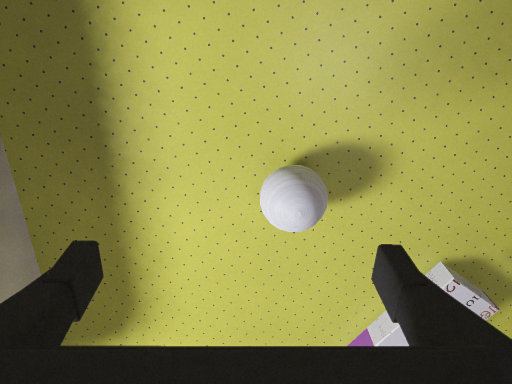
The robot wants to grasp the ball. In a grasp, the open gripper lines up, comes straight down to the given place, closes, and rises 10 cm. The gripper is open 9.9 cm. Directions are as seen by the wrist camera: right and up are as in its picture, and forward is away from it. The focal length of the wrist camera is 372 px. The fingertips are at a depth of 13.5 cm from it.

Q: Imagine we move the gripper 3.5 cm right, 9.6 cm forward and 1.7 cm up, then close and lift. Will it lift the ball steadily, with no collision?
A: Yes
